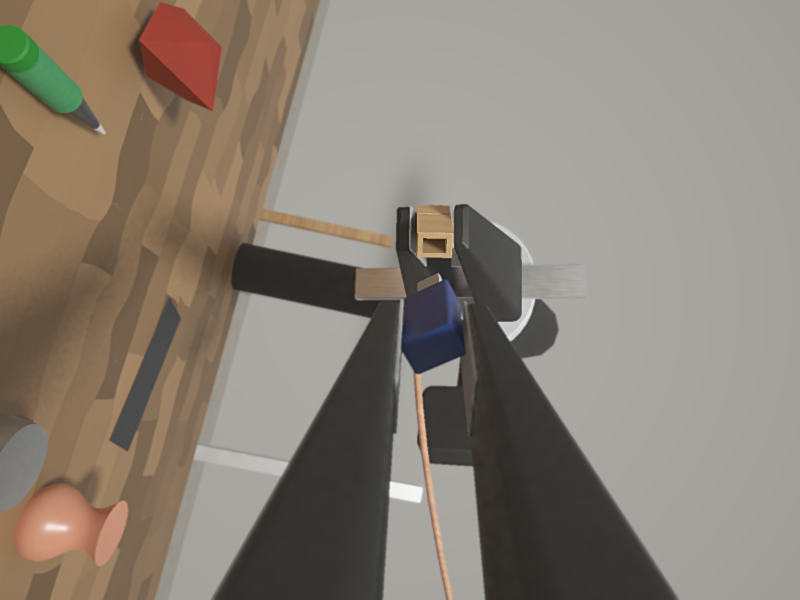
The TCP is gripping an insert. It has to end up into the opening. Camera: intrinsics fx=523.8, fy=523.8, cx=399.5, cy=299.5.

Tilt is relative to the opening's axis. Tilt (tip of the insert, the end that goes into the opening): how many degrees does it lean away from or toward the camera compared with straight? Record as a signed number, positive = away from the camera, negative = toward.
9°

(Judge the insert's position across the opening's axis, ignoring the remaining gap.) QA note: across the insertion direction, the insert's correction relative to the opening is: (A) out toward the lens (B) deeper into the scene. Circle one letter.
A

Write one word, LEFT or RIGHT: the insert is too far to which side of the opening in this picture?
LEFT

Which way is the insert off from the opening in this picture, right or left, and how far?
Left, 1.8 mm

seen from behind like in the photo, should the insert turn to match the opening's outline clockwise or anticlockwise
clockwise

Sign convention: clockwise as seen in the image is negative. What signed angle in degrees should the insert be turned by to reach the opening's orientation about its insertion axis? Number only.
-29

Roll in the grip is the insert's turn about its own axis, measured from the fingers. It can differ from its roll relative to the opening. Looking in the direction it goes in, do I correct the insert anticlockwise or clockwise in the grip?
clockwise
